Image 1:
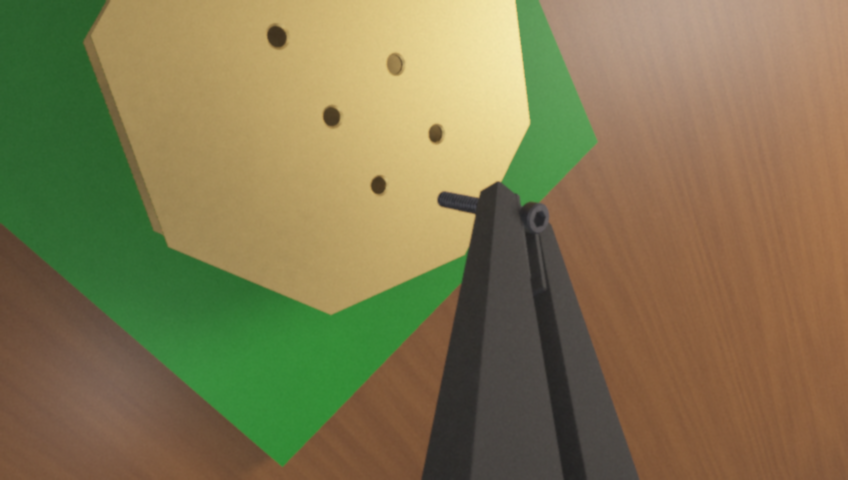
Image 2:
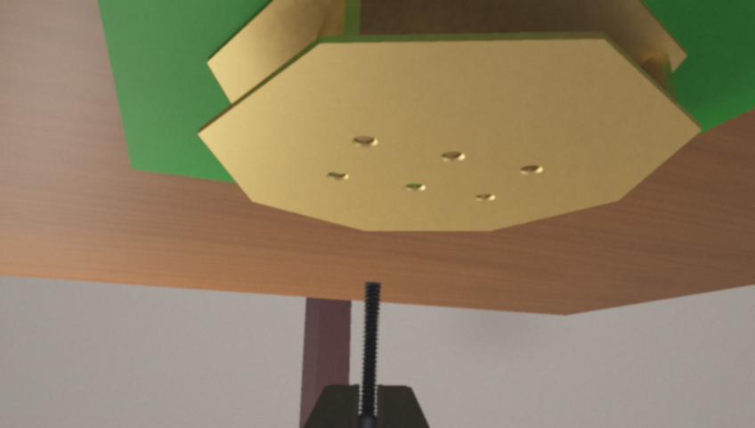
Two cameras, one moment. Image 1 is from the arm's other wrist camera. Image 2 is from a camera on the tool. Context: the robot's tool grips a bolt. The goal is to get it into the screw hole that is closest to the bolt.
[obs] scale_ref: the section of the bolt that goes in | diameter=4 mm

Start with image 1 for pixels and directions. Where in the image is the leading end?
(442, 199)
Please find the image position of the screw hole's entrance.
(379, 185)
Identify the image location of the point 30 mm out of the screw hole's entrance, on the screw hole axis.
(438, 201)
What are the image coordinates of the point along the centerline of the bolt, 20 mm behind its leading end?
(500, 210)
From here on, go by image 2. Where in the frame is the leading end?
(372, 282)
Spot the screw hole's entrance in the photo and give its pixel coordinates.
(364, 141)
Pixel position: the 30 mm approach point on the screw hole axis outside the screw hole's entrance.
(361, 261)
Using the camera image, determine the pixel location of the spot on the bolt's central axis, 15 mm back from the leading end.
(370, 351)
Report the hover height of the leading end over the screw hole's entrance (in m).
0.0348
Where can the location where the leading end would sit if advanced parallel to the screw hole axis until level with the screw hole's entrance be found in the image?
(375, 142)
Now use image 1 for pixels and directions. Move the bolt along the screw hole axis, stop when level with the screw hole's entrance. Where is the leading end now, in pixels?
(373, 180)
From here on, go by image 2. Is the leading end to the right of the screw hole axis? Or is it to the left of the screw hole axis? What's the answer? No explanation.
Right
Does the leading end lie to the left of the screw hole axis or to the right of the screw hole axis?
Right
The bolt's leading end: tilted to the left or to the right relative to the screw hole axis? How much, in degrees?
1° right
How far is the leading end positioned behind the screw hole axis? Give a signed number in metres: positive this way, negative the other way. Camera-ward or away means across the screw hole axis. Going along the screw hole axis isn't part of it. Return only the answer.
+0.0001
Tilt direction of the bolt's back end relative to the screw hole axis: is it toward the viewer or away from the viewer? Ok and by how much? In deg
2° away
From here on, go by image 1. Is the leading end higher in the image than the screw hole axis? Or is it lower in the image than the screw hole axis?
Higher
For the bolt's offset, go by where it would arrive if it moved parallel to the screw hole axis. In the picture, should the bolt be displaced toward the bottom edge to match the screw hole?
Yes
